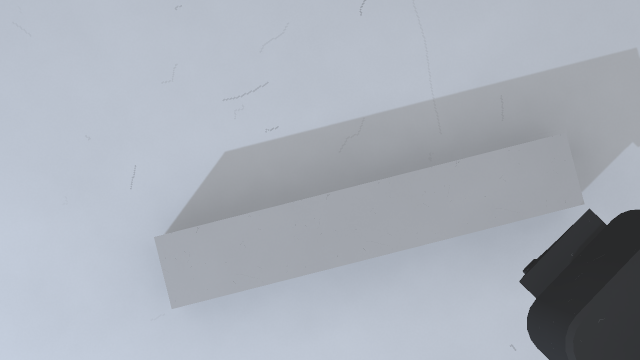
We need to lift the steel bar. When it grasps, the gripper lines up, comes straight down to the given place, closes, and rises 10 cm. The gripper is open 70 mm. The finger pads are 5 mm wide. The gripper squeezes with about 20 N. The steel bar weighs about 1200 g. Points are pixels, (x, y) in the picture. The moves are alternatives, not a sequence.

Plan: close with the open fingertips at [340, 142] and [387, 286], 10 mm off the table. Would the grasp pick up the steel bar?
Yes

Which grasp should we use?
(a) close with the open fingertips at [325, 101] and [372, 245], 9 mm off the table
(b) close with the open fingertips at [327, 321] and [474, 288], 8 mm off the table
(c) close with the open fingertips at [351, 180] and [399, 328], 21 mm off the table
(c)

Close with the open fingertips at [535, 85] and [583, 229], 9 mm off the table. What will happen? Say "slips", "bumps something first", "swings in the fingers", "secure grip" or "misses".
swings in the fingers

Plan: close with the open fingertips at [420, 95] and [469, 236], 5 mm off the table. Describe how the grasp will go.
It swings in the fingers, since they grip too far from its center of mass.

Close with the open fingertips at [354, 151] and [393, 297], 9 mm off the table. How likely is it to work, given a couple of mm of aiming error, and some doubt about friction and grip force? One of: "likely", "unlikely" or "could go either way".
likely

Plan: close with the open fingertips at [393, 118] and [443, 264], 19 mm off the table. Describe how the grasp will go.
It swings in the fingers, since they grip too far from its center of mass.

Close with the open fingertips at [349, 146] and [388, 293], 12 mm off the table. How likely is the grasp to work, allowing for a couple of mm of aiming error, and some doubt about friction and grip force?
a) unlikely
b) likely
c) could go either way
b
